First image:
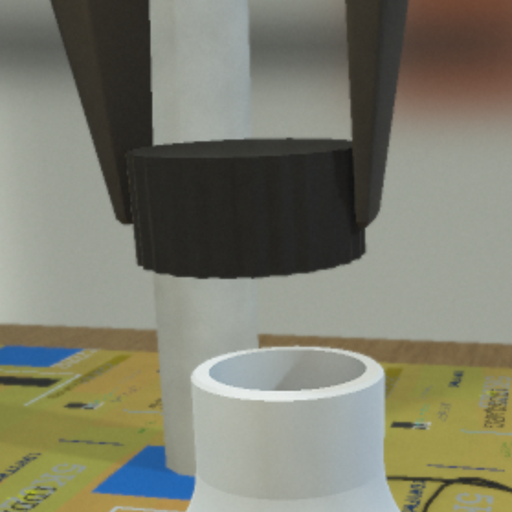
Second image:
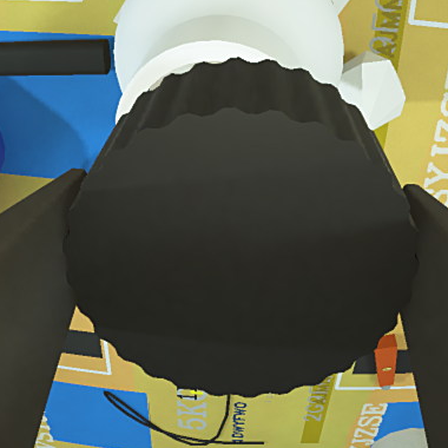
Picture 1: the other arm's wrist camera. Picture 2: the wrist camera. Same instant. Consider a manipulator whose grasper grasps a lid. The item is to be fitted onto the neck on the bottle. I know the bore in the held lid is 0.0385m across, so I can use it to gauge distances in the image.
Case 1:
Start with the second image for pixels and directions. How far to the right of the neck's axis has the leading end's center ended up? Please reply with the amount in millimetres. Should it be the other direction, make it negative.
5.6
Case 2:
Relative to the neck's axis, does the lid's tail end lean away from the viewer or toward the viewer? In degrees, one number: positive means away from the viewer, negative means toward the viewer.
-3
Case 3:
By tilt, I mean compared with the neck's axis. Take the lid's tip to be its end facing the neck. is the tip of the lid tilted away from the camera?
yes
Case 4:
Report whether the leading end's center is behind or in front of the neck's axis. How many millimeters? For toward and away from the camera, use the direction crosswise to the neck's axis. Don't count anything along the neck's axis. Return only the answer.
In front, 2.4 mm
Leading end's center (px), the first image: [252, 254]
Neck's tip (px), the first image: [287, 368]
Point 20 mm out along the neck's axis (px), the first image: [285, 267]
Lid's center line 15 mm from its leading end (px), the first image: [247, 173]
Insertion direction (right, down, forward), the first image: [0.01, 0.96, 0.27]
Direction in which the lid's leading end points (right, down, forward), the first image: [0.03, 0.95, 0.32]
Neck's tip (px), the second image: [214, 140]
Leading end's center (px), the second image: [243, 198]
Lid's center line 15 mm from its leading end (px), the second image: [241, 256]
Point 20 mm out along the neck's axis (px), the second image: [205, 198]
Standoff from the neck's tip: 22.6 mm
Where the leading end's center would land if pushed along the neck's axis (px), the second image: [246, 132]
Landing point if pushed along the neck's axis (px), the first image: [256, 370]
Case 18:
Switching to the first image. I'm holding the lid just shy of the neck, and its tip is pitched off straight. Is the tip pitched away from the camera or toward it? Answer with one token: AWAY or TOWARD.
AWAY
